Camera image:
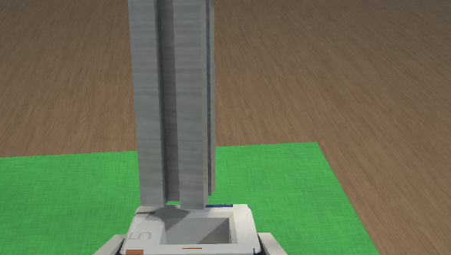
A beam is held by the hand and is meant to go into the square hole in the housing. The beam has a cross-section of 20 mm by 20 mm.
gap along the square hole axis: 5.0 mm

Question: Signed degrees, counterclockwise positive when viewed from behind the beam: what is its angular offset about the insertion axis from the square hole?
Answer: -11.3

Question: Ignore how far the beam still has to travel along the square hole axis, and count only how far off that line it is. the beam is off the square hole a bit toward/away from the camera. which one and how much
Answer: away, 13.4 mm

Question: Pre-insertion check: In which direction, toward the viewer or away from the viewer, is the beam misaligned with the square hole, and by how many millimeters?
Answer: Away from the viewer, 13.4 mm
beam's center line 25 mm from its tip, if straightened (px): (177, 121)

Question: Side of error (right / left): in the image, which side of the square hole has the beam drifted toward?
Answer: Left

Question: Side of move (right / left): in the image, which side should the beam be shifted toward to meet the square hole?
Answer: Right

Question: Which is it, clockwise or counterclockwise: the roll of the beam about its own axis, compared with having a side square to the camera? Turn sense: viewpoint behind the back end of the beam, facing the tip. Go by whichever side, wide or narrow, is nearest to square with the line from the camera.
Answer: clockwise
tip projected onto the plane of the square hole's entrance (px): (180, 210)
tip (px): (179, 196)
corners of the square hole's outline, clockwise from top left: (164, 214), (228, 213), (232, 241), (158, 242)
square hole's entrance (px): (196, 226)
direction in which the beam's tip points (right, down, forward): [0.01, 0.95, 0.32]
